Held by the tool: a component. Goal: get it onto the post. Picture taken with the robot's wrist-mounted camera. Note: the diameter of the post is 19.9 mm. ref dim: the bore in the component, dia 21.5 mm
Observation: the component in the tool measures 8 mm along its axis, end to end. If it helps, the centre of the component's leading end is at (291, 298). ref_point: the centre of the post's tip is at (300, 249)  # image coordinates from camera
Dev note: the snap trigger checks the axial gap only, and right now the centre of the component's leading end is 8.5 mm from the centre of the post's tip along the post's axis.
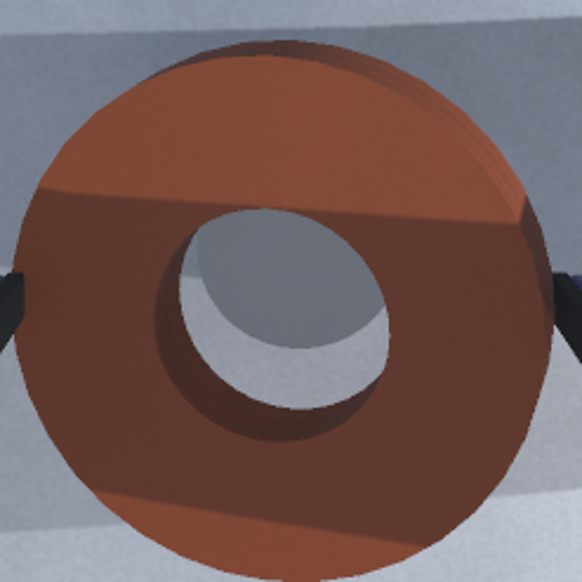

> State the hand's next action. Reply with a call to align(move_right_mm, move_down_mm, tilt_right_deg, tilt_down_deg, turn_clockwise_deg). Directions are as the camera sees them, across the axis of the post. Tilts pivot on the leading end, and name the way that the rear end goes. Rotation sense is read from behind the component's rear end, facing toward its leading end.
align(0.9, -2.6, 13, -2, 0)

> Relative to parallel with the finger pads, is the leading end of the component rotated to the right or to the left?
right

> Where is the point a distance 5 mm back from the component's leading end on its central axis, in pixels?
(278, 315)

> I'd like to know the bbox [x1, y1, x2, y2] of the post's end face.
[198, 149, 402, 348]

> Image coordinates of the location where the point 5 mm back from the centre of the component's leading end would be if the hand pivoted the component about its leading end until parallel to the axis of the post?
(291, 313)

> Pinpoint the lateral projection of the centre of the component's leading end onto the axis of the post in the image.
(300, 271)

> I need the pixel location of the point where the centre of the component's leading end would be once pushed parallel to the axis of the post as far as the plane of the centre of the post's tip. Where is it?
(291, 275)
